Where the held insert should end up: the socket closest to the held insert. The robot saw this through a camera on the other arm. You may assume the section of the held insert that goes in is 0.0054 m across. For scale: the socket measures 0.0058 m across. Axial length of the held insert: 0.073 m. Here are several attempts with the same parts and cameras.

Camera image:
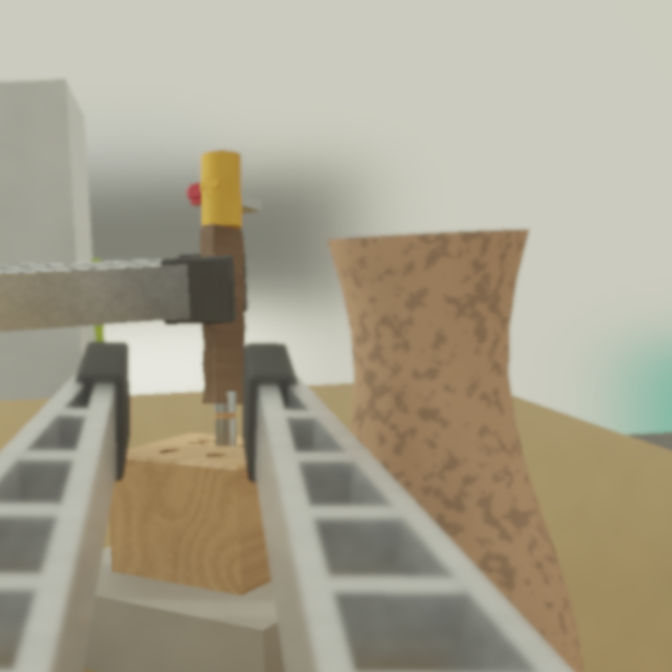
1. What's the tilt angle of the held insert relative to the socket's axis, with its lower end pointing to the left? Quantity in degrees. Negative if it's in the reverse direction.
2
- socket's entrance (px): [216, 454]

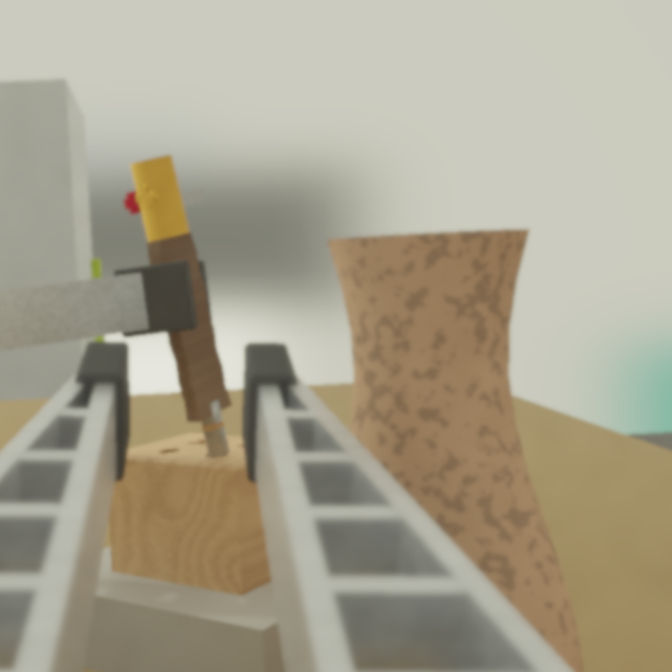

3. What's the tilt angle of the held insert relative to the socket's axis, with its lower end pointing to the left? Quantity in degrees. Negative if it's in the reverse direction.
-10
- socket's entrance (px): [216, 454]

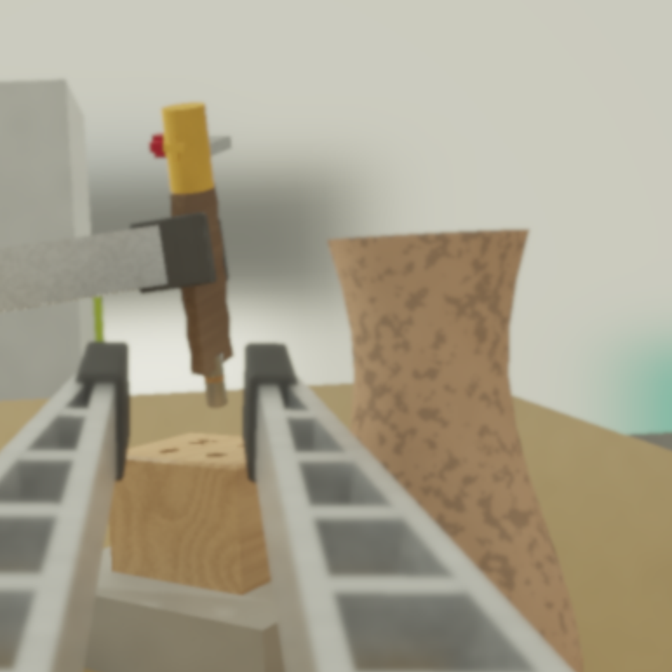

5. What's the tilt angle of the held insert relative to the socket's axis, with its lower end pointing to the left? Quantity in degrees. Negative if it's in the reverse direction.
-4
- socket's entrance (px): [216, 454]

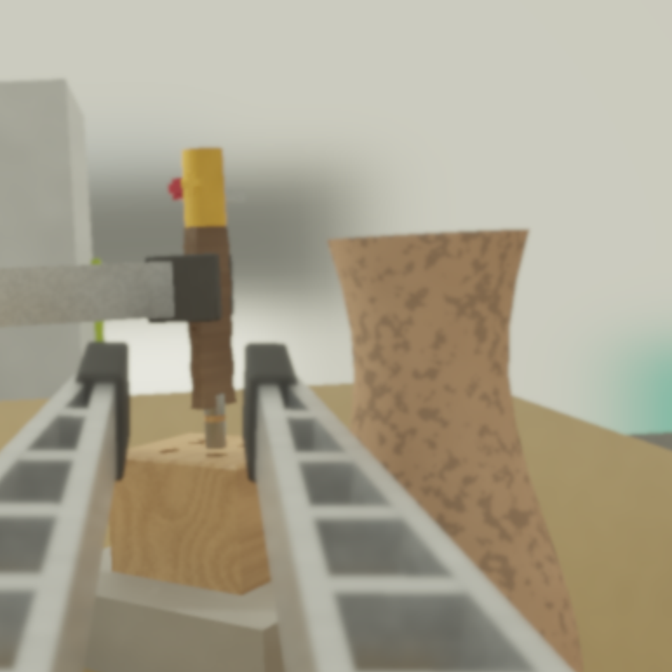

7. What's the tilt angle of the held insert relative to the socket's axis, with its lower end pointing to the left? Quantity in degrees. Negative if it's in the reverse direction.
0
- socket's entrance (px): [216, 454]

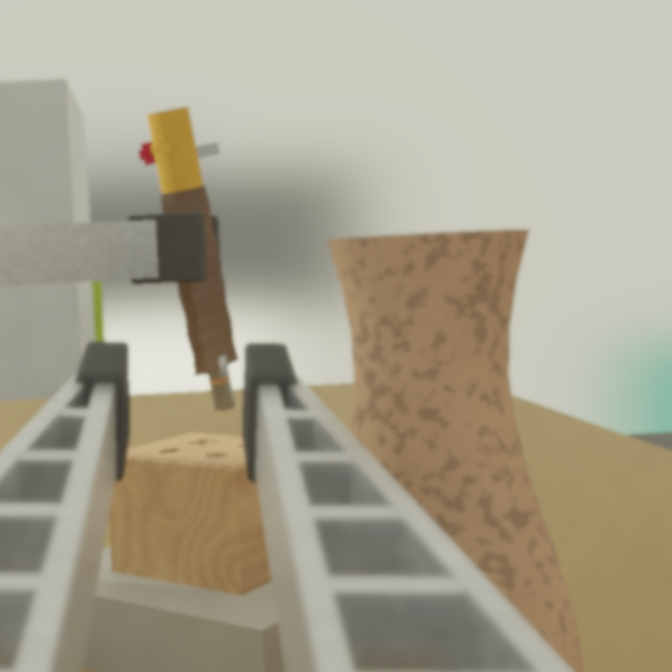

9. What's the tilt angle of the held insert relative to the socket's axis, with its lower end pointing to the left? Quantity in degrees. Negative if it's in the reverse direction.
-8
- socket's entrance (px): [216, 454]

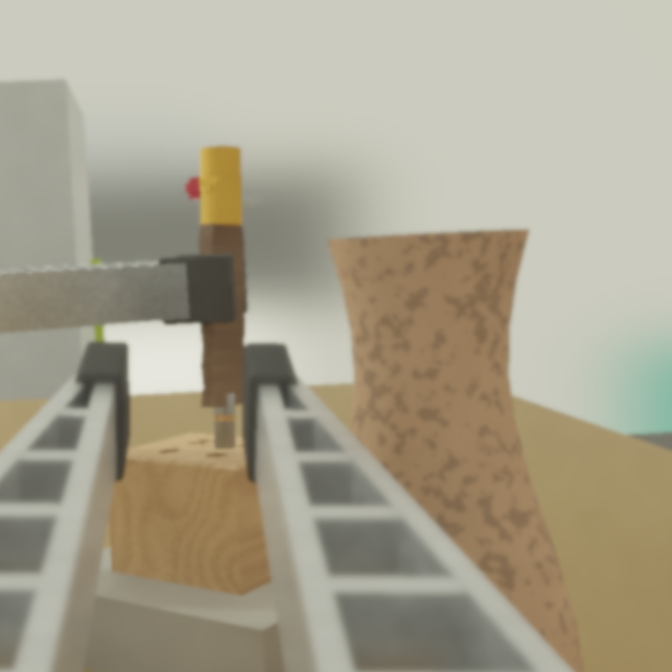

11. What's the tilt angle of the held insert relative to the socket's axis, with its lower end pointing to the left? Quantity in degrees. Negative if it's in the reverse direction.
2
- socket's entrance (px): [216, 454]

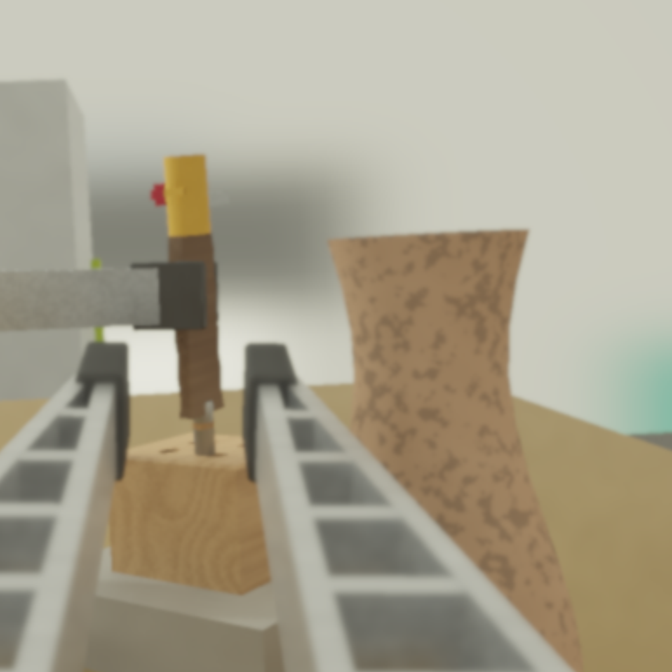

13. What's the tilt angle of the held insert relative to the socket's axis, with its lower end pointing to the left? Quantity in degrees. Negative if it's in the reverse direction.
-1
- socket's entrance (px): [216, 454]

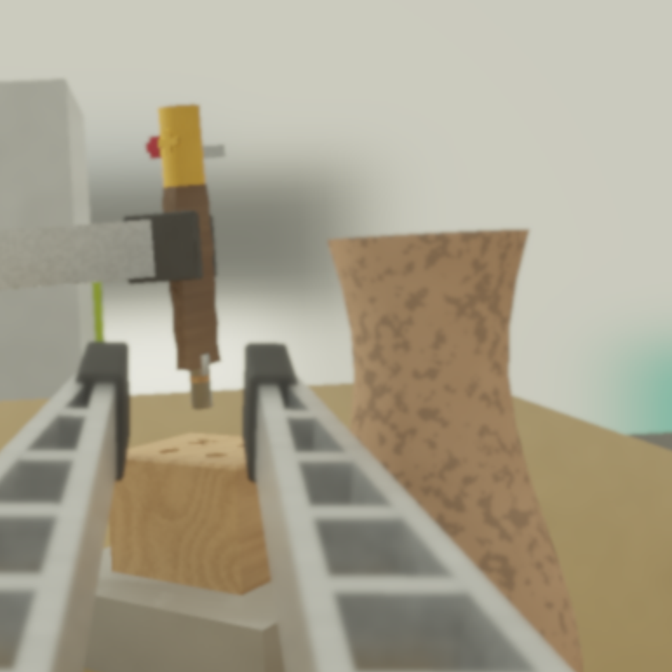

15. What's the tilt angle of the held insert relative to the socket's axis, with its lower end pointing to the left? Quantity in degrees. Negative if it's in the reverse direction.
-2
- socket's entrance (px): [216, 454]
